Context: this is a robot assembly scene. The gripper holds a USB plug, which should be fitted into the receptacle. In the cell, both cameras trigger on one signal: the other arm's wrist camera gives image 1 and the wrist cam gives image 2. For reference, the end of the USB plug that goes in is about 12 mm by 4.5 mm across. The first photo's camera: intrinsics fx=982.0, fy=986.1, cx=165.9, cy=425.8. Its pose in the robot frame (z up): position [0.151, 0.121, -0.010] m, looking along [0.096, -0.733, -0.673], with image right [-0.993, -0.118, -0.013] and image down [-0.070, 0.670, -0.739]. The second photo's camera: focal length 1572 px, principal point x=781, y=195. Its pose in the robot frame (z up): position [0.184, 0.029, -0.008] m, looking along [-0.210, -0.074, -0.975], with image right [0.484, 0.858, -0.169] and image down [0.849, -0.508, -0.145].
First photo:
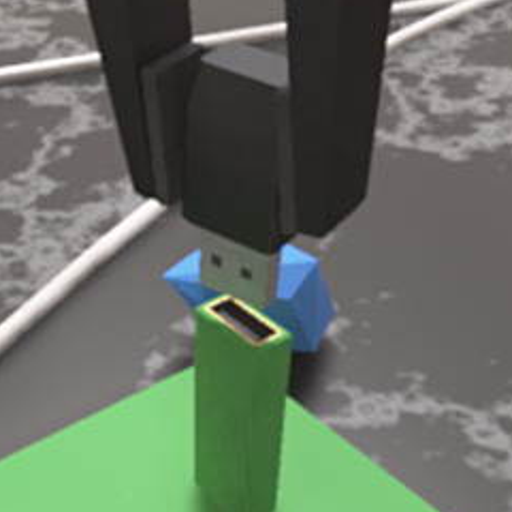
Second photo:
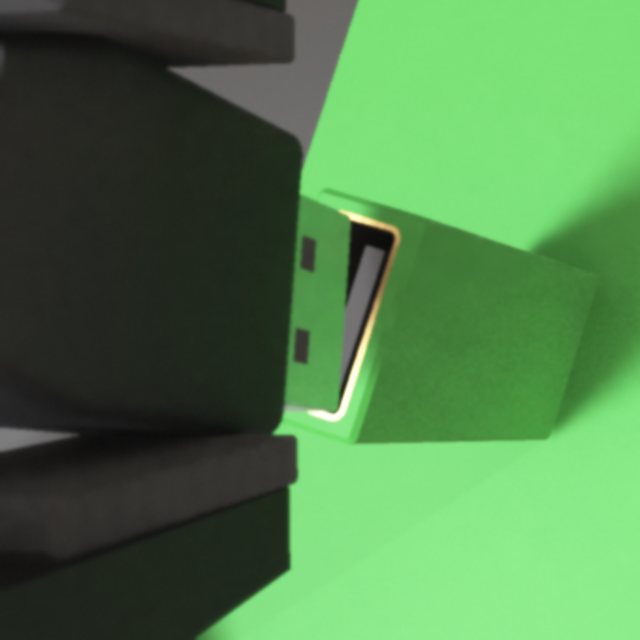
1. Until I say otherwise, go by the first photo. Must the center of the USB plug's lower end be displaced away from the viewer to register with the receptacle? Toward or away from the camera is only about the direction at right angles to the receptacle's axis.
Yes
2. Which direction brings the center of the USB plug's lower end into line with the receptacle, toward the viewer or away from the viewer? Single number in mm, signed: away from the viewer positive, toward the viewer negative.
1.1
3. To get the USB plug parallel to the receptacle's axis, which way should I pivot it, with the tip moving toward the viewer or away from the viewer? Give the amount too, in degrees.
Toward, 3 deg
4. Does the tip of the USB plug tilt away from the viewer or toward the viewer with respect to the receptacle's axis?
Away
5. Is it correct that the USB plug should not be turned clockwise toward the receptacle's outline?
No
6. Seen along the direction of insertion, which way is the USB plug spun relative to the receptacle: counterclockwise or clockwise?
It's spun counterclockwise.
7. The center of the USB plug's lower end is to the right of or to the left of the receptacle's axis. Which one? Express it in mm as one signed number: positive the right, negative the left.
-1.1
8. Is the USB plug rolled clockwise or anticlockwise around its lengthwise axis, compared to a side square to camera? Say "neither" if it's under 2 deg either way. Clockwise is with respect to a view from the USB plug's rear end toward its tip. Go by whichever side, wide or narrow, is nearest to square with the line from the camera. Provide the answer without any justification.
Clockwise
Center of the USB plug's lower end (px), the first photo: x=236, y=290
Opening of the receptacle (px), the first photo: x=242, y=320
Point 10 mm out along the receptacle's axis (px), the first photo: x=245, y=267
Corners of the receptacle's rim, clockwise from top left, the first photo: x=206, y=307, x=229, y=297, x=280, y=333, x=256, y=344
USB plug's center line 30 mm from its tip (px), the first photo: x=252, y=109
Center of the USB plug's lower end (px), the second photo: x=311, y=312
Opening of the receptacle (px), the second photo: x=334, y=314
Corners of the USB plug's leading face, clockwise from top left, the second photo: x=283, y=216, x=352, y=214, x=339, y=412, x=268, y=412
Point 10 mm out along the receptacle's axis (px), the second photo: x=258, y=301
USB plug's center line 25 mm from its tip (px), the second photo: x=69, y=243
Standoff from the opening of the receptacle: 6.4 mm
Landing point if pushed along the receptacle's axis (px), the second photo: x=356, y=319
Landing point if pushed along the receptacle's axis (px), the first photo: x=235, y=324
